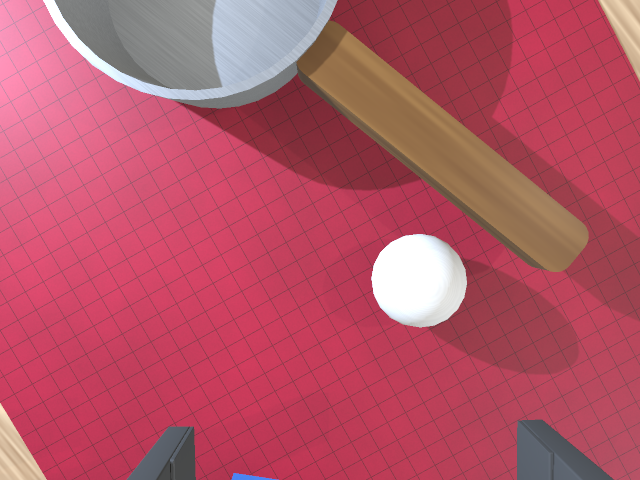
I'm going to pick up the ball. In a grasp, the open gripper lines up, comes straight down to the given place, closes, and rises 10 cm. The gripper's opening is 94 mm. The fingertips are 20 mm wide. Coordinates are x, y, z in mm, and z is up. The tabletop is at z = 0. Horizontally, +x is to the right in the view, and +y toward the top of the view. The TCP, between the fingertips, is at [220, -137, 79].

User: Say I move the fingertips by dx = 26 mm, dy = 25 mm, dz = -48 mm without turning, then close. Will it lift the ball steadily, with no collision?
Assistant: No

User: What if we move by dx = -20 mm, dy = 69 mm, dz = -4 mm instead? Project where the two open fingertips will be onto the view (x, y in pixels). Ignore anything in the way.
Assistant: [127, 224] and [447, 218]
